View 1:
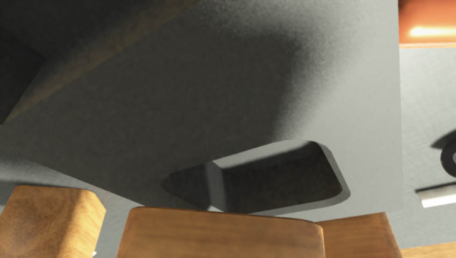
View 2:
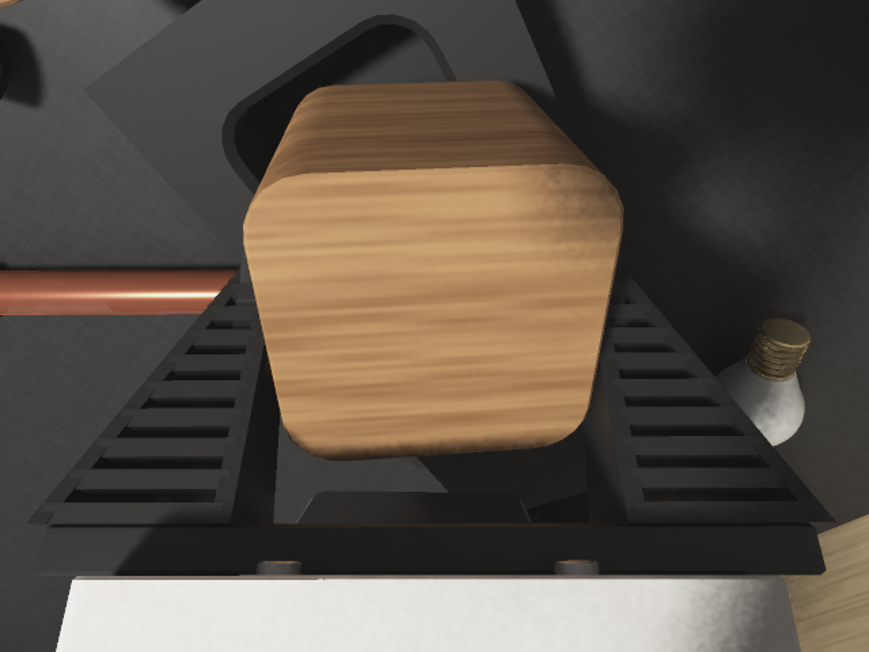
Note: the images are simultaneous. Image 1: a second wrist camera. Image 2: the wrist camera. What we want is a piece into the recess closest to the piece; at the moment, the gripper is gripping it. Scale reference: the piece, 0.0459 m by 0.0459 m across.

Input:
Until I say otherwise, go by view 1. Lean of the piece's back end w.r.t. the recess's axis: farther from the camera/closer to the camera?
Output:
Farther
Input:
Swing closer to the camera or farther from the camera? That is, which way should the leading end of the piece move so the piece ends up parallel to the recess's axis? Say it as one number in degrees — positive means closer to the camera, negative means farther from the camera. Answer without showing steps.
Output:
-4
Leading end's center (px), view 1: (225, 230)
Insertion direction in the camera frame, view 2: [0.01, -0.62, 0.78]
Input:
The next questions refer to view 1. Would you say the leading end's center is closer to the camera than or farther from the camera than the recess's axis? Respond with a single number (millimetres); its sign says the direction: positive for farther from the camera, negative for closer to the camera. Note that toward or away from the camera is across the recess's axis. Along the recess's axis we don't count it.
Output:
-2
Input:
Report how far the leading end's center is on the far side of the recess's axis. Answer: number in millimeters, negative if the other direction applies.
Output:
-2
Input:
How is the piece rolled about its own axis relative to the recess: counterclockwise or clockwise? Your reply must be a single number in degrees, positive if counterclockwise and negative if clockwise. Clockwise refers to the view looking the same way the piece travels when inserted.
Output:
-29
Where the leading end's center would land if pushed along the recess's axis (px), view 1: (225, 191)
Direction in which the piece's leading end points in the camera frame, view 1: [0.09, -0.85, 0.53]
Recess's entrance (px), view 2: (370, 173)
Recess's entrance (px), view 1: (259, 192)
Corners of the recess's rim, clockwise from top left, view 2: (213, 132), (406, 6), (514, 210), (344, 293)
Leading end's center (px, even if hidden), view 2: (418, 203)
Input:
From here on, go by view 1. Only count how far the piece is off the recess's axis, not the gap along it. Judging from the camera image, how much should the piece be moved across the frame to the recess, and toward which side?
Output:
11 mm toward the right
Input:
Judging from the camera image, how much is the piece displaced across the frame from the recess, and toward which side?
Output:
11 mm toward the left
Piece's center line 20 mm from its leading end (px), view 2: (425, 247)
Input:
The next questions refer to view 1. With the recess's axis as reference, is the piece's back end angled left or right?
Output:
Left
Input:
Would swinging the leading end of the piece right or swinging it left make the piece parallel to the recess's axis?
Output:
Left
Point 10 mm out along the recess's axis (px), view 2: (365, 193)
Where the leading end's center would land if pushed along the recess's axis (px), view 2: (420, 178)
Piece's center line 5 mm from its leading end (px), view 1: (224, 249)
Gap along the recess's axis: 12 mm
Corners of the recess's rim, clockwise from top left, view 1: (154, 182), (313, 136), (348, 201), (232, 221)
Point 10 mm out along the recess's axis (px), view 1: (262, 224)
